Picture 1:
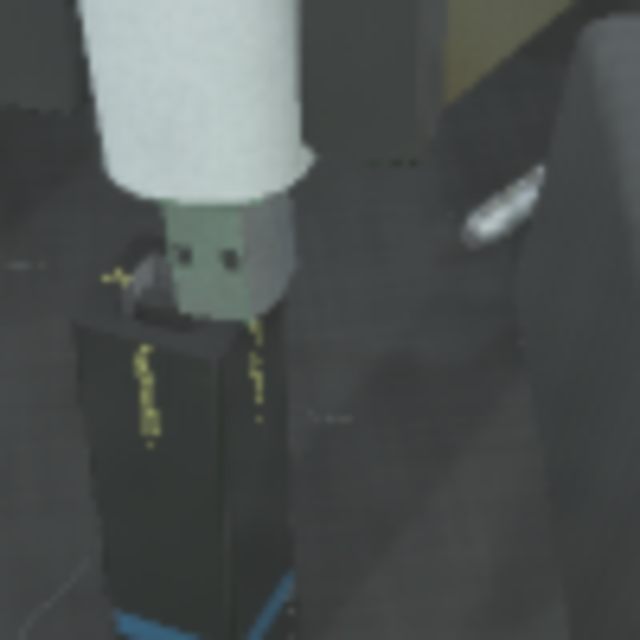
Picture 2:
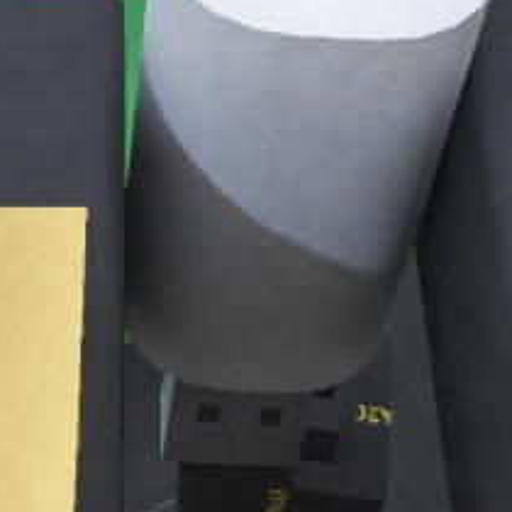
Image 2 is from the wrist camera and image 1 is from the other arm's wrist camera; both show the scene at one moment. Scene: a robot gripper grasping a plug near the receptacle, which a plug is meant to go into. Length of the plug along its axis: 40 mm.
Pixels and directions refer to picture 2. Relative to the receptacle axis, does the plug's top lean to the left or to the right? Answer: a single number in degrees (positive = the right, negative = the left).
+3

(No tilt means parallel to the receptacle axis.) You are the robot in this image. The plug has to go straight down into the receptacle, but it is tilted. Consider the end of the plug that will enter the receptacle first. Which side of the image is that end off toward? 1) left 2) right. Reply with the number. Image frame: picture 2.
1

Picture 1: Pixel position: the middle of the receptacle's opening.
[177, 294]

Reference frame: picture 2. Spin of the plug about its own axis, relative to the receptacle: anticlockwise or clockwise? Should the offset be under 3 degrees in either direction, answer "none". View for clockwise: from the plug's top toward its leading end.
Anticlockwise

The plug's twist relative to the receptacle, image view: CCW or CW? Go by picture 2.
CCW

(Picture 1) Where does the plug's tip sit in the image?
[231, 290]

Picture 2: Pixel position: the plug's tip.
[226, 412]

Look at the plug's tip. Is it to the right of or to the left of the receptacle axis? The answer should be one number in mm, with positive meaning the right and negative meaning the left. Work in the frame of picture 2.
-4

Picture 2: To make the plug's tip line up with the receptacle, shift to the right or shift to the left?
Right

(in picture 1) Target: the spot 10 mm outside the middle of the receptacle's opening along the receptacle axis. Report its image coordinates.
[167, 185]

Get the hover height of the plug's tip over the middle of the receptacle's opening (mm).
0 mm

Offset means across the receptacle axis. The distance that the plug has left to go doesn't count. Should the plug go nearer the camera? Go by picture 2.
No

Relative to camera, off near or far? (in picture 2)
Near

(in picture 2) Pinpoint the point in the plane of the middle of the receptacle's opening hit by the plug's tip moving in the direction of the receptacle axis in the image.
[225, 415]

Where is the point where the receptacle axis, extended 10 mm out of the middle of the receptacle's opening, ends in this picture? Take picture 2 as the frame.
[303, 307]

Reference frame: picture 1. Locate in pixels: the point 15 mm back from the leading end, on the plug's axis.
[208, 119]

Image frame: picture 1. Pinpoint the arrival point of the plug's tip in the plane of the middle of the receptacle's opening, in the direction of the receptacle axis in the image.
[231, 294]

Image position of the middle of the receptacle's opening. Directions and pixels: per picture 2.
[289, 402]

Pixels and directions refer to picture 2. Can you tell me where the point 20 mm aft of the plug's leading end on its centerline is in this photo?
[268, 208]

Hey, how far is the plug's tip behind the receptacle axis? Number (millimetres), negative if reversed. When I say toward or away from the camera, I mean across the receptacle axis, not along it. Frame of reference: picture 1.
-1
